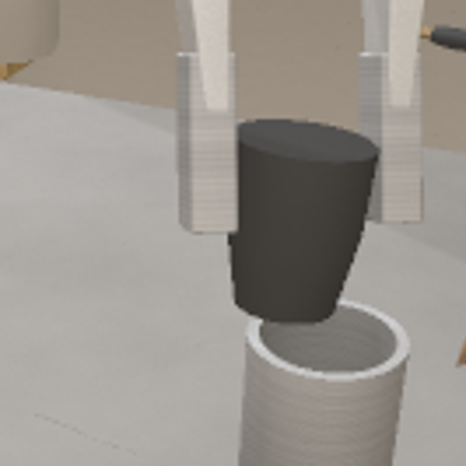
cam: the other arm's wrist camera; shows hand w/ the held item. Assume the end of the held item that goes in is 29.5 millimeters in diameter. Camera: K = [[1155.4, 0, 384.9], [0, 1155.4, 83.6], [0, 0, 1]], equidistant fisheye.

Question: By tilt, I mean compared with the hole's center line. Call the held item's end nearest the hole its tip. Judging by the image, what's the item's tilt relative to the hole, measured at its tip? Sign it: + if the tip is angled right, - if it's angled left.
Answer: -2°
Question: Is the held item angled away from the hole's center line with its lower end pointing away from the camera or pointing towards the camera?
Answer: towards
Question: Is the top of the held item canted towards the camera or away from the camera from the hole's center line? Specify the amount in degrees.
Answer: away, 6 degrees
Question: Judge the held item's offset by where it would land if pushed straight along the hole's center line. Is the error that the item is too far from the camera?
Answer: Yes
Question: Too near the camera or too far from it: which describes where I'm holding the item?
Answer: Too far from it.
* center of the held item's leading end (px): [284, 303]
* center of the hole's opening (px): [328, 336]
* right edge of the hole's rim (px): [397, 342]
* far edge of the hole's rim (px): [330, 303]
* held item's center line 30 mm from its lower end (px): [301, 172]
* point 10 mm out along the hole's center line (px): [332, 295]
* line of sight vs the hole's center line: 60 degrees
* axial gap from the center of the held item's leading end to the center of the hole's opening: 4 mm
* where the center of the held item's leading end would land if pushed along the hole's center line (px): [283, 317]
